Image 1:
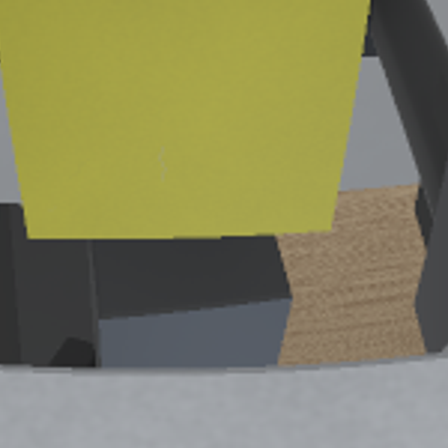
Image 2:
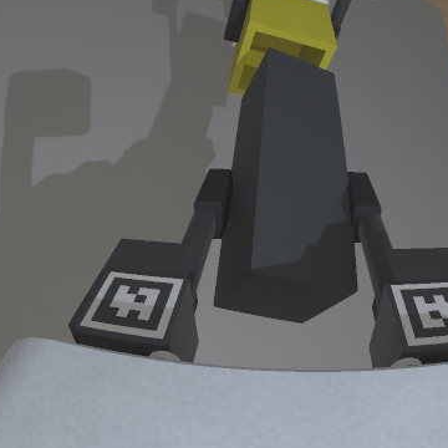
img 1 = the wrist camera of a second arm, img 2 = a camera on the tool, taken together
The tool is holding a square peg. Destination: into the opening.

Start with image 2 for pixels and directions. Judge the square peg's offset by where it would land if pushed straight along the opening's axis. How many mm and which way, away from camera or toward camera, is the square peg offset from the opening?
4.7 mm toward the camera.
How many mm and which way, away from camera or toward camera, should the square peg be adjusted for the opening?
4.7 mm away from the camera.
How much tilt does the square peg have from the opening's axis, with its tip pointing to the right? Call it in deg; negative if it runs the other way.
+1
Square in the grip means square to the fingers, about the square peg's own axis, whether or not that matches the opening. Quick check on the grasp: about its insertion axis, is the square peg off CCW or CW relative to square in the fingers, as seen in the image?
CW
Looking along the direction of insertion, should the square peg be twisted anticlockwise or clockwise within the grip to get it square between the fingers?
anticlockwise
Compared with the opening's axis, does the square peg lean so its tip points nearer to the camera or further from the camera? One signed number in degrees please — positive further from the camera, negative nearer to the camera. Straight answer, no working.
0
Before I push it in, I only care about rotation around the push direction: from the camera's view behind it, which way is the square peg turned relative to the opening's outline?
Clockwise
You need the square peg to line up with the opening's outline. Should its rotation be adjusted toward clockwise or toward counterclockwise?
It should be adjusted toward counterclockwise.
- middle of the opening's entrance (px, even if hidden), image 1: x=175, y=131
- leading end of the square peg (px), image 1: x=183, y=233
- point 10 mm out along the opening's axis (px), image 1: x=175, y=175
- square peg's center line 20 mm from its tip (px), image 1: x=178, y=301
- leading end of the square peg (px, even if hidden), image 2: x=286, y=85
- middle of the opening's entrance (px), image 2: x=280, y=69
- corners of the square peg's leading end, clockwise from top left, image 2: x=269, y=47, x=332, y=73, x=301, y=118, x=243, y=97
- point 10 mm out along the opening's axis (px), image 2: x=280, y=82
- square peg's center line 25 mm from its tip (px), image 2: x=286, y=126
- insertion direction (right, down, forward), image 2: [0.04, -0.75, 0.67]
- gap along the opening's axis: 18.1 mm
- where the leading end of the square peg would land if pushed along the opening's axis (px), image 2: x=286, y=61
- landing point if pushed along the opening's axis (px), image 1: x=184, y=157
